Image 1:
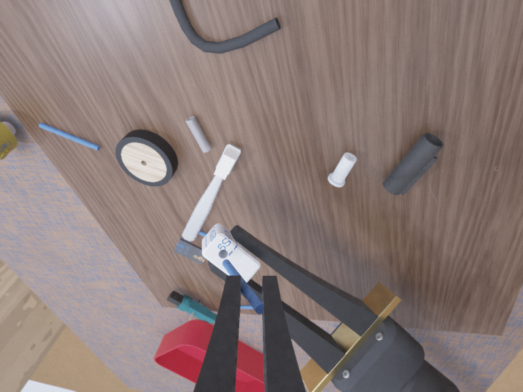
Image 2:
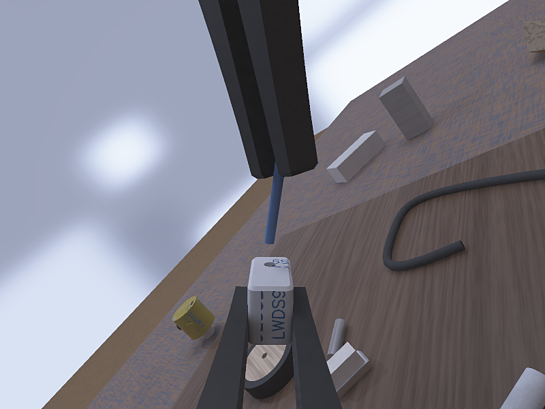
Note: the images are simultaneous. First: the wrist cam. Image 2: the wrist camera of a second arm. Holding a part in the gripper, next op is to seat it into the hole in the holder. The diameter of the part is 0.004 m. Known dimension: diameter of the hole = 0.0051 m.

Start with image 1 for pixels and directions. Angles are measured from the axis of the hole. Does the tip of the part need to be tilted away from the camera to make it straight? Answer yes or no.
yes
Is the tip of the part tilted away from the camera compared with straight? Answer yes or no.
no
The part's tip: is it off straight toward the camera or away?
Toward, by 3°.
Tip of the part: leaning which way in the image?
Left
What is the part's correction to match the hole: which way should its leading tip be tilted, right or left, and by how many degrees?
Right, 11 degrees
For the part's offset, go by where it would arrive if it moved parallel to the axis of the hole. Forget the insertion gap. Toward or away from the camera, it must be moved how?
Toward the camera
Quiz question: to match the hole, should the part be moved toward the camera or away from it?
Toward it
